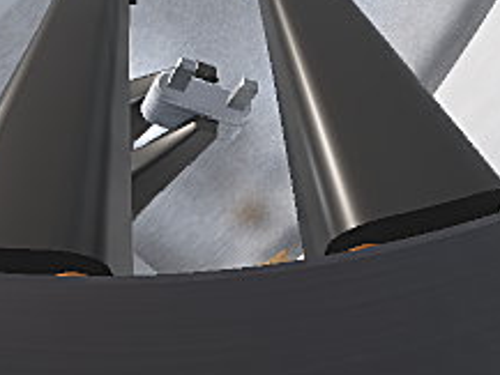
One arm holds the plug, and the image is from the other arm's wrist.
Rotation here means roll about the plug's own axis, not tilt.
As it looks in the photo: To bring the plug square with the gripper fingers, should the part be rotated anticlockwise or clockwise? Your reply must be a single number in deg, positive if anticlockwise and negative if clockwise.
+13

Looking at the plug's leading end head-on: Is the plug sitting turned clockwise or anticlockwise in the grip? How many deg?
13 deg clockwise

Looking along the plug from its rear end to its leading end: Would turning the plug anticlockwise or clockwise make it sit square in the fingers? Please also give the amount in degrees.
13 deg clockwise

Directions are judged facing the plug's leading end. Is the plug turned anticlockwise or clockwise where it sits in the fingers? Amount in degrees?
13 deg clockwise
